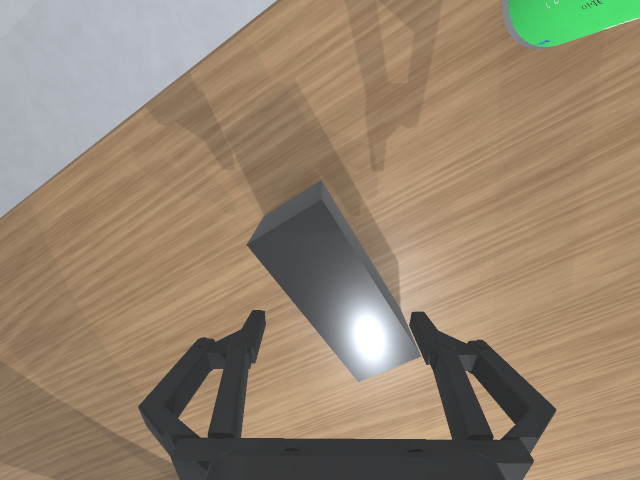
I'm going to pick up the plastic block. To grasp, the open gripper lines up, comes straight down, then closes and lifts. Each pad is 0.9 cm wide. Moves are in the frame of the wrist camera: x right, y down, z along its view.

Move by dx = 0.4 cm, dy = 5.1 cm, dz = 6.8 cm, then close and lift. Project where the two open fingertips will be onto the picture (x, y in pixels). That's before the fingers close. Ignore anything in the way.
(288, 356) and (384, 357)

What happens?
A finger catches its edge, and pushes it aside.
